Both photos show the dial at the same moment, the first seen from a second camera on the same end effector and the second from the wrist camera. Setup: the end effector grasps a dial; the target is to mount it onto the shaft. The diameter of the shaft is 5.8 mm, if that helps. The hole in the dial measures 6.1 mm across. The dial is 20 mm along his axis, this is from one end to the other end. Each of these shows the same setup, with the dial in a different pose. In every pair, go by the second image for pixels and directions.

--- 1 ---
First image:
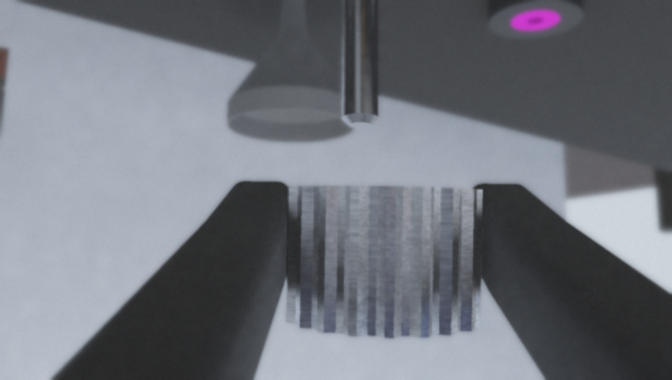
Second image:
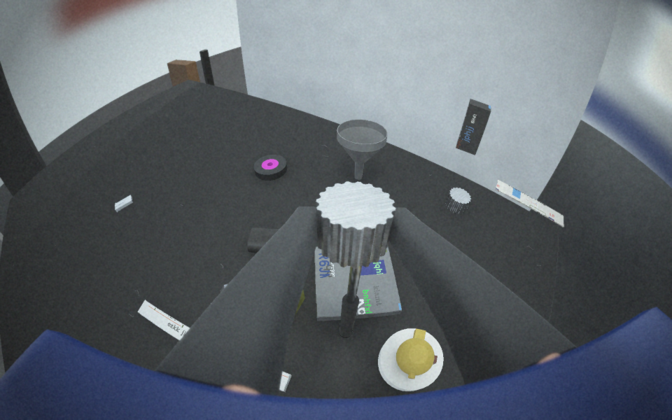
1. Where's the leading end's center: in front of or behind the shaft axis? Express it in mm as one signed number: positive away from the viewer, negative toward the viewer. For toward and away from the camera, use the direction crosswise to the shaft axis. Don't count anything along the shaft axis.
-2.9
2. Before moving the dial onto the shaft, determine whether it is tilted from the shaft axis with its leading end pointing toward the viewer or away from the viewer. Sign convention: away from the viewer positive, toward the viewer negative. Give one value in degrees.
-8.6
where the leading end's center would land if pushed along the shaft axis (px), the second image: (351, 255)

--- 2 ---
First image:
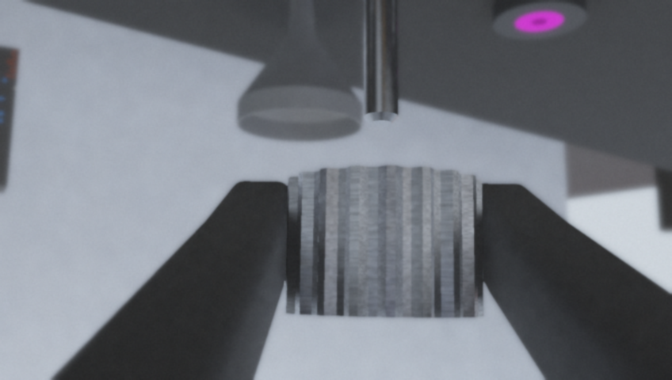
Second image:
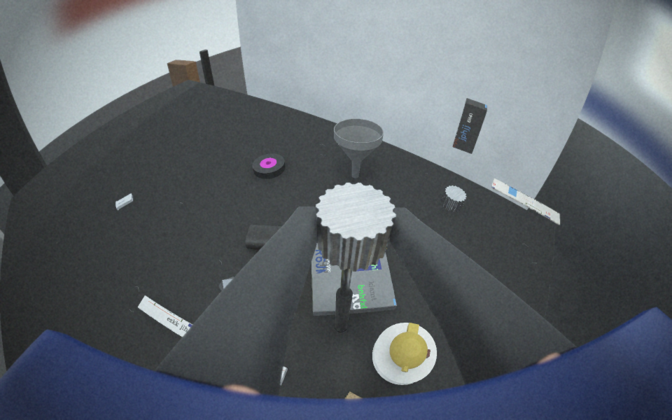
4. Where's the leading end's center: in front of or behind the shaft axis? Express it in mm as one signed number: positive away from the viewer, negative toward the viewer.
-7.5
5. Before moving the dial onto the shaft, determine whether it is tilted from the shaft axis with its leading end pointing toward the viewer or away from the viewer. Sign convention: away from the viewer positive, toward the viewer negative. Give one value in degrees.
-1.4
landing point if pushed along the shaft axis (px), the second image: (350, 256)

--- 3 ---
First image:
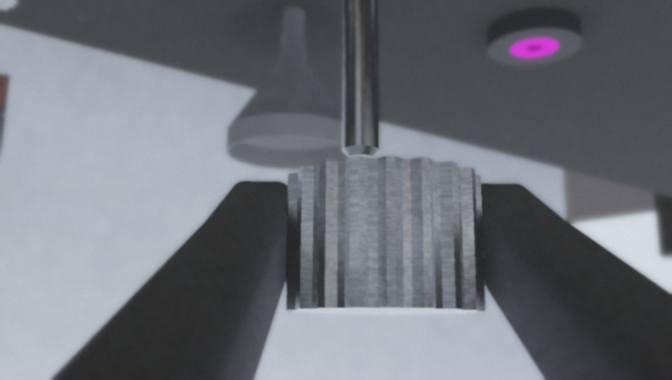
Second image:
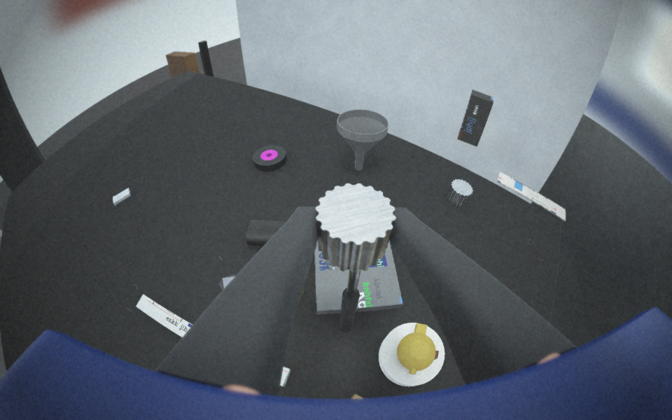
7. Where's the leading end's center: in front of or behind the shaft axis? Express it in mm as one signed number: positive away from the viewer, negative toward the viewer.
-1.8
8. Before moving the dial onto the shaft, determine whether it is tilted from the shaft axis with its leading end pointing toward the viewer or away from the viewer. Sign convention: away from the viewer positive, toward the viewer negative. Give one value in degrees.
0.0
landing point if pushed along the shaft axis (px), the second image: (351, 246)

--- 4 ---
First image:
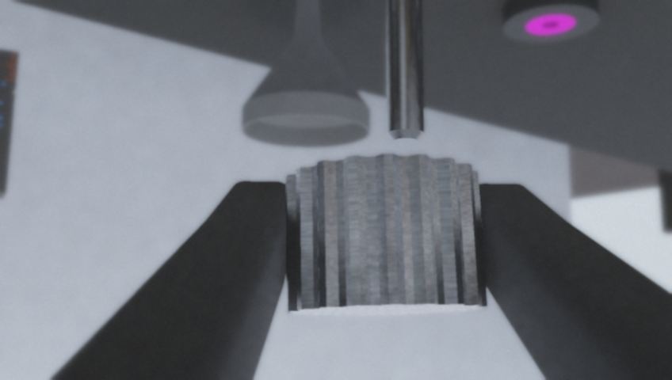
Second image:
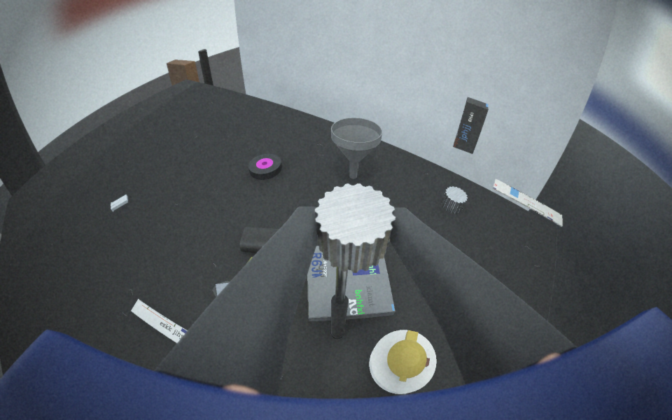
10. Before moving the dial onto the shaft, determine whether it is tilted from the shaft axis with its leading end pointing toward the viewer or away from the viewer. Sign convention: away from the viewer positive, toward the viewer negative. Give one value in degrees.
3.1
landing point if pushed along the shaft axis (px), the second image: (352, 250)

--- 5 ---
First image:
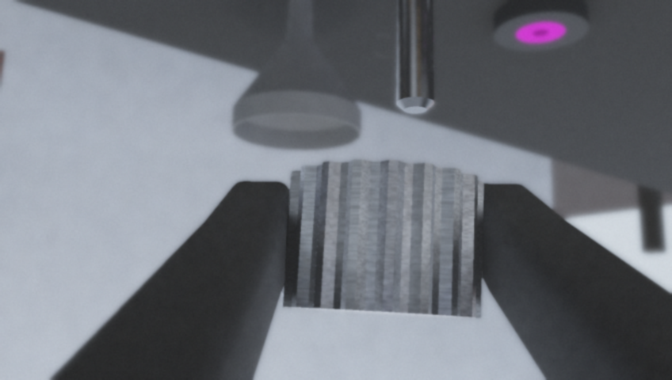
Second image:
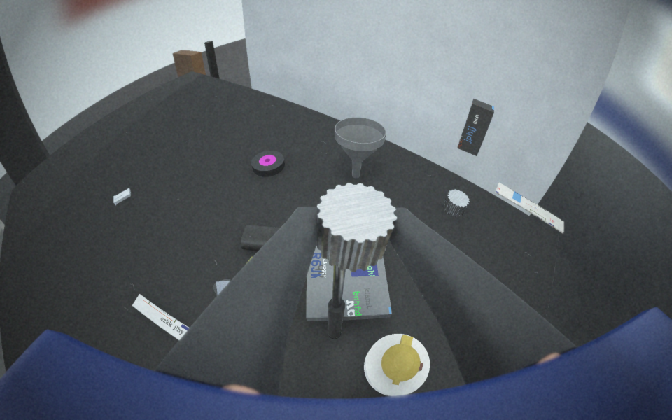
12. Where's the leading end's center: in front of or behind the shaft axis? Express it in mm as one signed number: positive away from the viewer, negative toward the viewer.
3.0
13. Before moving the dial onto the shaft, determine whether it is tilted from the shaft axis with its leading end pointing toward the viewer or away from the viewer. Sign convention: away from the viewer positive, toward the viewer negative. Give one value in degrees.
-1.3
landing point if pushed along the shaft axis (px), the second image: (349, 255)
